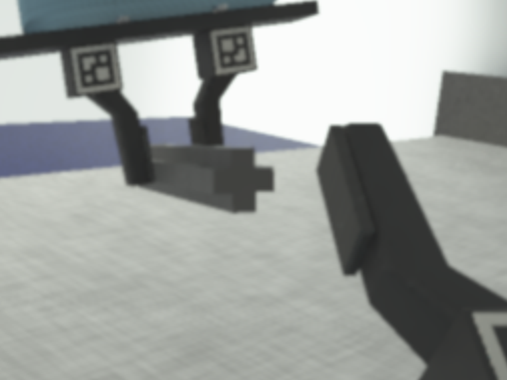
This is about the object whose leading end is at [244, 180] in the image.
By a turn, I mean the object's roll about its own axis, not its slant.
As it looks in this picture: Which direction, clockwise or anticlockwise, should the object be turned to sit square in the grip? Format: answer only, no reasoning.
anticlockwise
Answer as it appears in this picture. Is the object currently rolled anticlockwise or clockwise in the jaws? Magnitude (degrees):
clockwise, 7°
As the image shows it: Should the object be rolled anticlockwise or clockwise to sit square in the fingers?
anticlockwise
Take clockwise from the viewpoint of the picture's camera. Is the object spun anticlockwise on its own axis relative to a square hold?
no
